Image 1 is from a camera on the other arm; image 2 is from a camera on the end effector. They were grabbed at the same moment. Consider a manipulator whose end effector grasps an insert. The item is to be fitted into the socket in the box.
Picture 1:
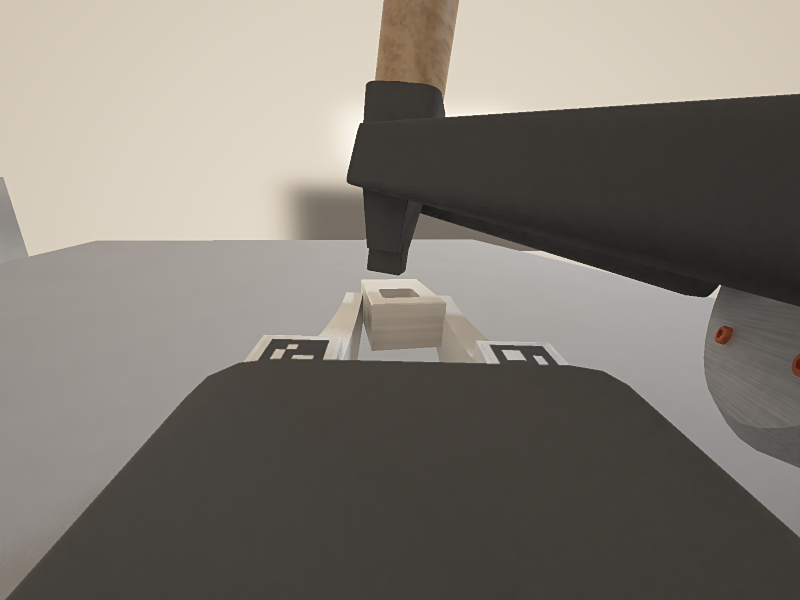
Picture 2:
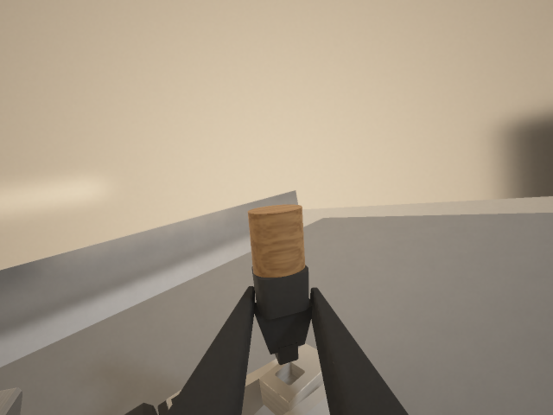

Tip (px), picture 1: (386, 270)
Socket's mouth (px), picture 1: (398, 292)
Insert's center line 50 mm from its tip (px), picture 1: (406, 120)
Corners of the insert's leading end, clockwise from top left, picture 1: (366, 270), (375, 266), (404, 271), (398, 275)
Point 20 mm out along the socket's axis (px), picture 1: (399, 237)
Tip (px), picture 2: (285, 355)
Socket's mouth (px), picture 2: (289, 373)
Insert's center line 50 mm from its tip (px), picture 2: (280, 277)
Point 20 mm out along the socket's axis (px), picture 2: (284, 340)
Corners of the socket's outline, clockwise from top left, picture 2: (273, 374), (290, 361), (306, 371), (289, 386)
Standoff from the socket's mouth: 7.8 mm
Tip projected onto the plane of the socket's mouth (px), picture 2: (287, 367)
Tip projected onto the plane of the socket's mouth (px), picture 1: (386, 291)

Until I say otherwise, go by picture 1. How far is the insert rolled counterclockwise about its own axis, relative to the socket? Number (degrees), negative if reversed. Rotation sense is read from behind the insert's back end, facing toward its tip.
-24

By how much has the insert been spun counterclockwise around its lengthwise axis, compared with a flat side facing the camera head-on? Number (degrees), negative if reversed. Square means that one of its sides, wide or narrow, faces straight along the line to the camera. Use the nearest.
-13

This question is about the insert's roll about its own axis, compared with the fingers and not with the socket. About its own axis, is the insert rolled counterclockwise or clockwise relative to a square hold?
Counterclockwise

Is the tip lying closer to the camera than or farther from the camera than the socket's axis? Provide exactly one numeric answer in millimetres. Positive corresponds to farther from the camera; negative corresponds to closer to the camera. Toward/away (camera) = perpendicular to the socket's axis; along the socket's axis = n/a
+1.4

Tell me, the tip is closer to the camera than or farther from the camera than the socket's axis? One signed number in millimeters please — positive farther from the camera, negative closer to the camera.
+1.4

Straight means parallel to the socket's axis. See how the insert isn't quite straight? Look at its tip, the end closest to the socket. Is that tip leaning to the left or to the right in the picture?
Left

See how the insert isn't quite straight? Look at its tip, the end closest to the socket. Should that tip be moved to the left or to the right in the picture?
Right

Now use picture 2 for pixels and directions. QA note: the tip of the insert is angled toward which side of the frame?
Left

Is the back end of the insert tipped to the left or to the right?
right

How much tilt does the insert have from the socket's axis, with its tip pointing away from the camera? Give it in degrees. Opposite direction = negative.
+5

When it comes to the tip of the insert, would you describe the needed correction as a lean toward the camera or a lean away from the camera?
Toward
